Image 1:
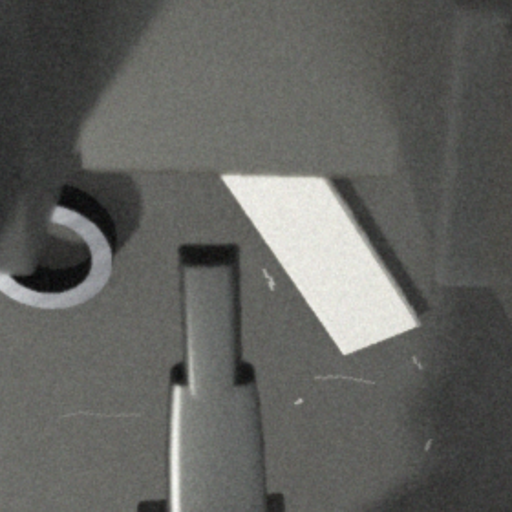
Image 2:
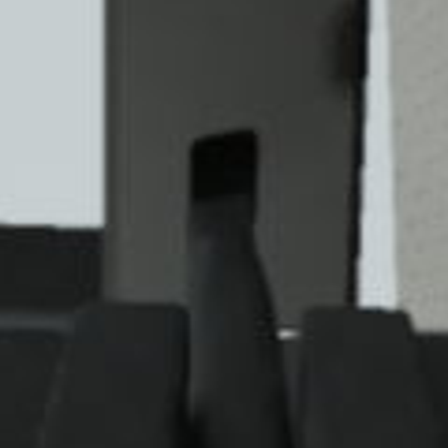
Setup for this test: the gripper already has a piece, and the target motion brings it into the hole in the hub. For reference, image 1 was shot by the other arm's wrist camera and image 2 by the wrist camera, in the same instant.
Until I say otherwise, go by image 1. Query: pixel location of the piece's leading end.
[207, 255]
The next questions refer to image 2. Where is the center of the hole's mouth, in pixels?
[223, 178]
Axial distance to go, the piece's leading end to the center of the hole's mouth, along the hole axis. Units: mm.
13.7 mm
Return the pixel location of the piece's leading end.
[217, 241]
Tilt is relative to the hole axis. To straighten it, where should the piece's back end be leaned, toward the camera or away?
It should be leaned away from the camera.
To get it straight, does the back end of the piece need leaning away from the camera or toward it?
Away from the camera
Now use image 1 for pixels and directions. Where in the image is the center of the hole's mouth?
[212, 136]
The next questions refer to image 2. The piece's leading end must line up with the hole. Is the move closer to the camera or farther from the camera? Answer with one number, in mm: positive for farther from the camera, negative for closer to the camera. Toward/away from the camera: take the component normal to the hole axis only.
-0.3
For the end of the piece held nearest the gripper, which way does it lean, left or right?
right
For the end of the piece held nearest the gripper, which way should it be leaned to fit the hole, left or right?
left
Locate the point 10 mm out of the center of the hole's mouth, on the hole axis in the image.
[221, 220]
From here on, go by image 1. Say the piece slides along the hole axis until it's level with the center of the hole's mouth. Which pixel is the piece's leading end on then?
[209, 137]
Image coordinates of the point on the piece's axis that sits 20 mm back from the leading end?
[213, 406]
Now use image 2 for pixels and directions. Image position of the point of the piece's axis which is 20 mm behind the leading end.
[225, 334]
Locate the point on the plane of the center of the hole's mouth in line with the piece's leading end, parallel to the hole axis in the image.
[221, 181]
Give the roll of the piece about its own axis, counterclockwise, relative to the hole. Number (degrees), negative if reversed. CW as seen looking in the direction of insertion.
0.0
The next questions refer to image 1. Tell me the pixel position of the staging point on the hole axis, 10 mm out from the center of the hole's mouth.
[210, 223]
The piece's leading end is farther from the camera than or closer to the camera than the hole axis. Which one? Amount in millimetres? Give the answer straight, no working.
0.2 mm closer
